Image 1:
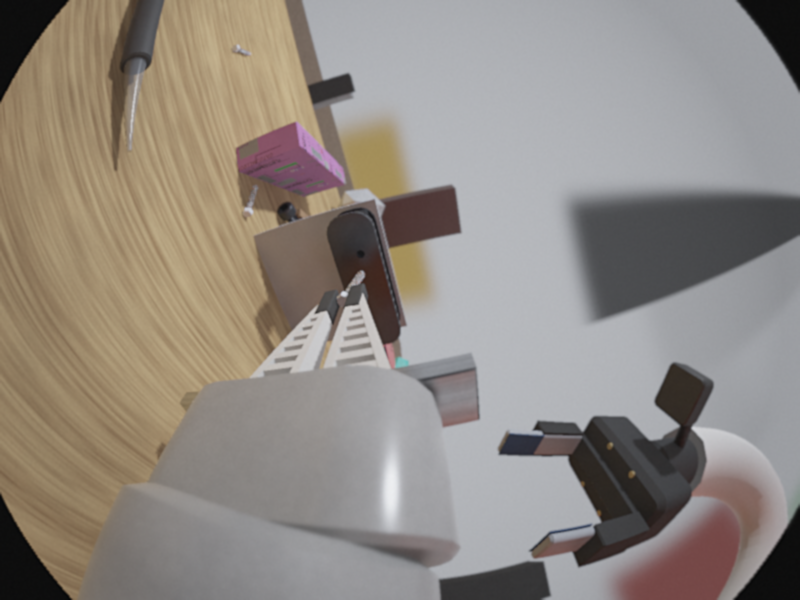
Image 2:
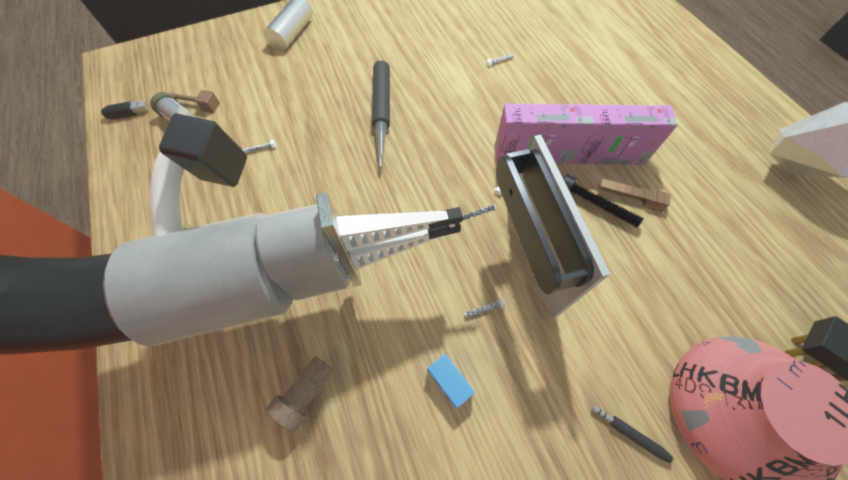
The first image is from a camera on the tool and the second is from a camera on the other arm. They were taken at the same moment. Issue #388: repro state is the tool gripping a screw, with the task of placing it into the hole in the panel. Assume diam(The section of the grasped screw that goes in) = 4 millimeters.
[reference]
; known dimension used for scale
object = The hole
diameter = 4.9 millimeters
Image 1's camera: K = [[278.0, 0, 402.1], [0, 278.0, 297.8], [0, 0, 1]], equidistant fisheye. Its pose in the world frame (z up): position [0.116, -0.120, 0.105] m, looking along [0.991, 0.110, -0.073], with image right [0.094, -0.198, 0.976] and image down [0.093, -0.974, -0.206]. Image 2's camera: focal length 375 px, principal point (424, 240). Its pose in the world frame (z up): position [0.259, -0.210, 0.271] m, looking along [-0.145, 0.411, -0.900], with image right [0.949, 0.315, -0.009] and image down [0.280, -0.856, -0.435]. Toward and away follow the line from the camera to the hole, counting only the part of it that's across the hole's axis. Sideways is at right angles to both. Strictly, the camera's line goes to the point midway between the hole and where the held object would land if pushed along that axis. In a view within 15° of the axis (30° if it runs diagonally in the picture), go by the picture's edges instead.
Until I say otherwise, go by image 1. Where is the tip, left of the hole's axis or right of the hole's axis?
right
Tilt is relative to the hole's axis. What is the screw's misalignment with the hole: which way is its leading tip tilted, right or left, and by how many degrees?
Right, 9 degrees
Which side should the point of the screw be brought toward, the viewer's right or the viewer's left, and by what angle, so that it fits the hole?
The viewer's left, 9°
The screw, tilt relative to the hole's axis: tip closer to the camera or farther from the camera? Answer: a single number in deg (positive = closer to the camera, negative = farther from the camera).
7
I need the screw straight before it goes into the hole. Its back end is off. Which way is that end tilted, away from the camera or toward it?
Away from the camera.
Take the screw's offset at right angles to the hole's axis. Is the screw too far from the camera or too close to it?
Too far from the camera, by 6 mm.
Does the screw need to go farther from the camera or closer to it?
Closer to the camera, by 6 mm.
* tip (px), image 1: (361, 274)
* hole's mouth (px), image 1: (360, 254)
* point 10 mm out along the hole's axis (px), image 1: (358, 259)
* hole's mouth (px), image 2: (510, 191)
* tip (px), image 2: (495, 206)
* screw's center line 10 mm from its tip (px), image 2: (479, 212)
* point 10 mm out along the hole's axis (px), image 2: (495, 195)
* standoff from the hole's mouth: 13 mm
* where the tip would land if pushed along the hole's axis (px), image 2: (515, 202)
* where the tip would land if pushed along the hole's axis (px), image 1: (363, 266)
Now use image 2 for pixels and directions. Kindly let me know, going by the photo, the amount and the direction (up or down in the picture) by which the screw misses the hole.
Down, 7 mm
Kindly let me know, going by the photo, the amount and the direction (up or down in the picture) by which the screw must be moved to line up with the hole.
Up, 7 mm
